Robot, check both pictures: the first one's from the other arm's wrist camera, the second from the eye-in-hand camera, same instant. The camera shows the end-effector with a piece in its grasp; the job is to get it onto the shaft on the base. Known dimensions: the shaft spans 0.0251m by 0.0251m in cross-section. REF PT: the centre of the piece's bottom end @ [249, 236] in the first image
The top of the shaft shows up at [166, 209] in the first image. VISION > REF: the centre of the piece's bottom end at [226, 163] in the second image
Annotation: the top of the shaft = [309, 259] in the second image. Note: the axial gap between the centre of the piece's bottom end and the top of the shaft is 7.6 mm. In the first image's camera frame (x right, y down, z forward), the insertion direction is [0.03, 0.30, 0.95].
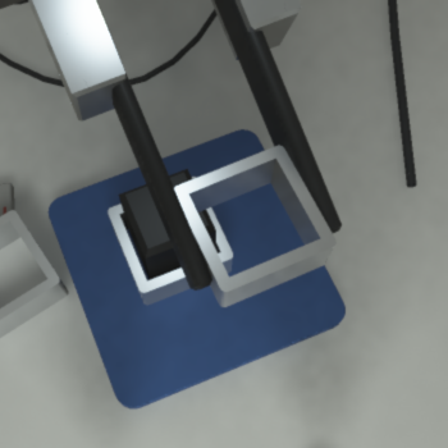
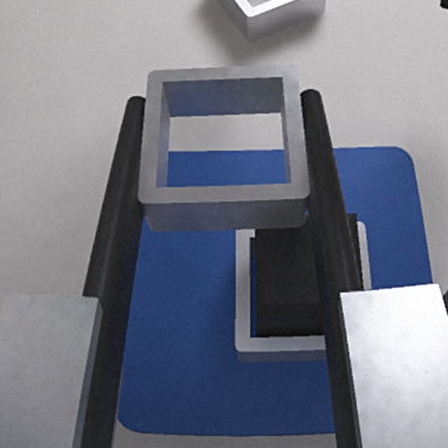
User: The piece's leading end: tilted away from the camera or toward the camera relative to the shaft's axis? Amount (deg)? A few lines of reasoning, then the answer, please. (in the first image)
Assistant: If it were straight, the piece would be seen about 24° from end-on
It's seen about 24° from end-on
Its back end leans 24 - 24 = 0°
=> 0 degrees
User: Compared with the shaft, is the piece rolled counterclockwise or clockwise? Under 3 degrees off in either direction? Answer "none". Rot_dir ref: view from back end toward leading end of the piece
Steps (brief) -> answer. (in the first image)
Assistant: Across its leading end, its midline runs from [197, 258] to [301, 215]
Matched to the shaft, that would run from [196, 257] to [301, 216]
So it's rolled about 1° counterclockwise
=> none
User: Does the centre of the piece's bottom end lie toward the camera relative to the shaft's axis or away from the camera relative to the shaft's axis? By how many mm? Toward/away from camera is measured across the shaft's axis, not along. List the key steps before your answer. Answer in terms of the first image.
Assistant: The first image: leading end at [249, 236], shaft at [166, 209]
The second image: leading end at [226, 163], shaft at [309, 259]
Let g be the gap along the axis, d the offset away from the first image's camera, and s the offset to the right in the first image
s ≈ 26.5 mm
In the first image it looks -11.4 mm out along the axis: 0.45 g + 0.88 d - 0.14 s = -11.4
In the second image it looks 18.5 mm out along the axis: 0.37 g - 0.92 d + 0.15 s = 18.5
Solving: g = 7.7 mm, d = -12.7 mm
=> toward, 12.7 mm
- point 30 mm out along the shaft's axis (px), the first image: [160, 161]
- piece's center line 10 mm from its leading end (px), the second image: [223, 140]
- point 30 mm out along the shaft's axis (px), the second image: [321, 202]
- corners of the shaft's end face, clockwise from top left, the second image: [263, 220], [350, 217], [357, 300], [264, 304]
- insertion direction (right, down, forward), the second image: [0.05, 0.62, 0.78]
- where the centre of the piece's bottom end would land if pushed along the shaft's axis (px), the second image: [227, 178]
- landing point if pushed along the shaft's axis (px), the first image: [247, 246]
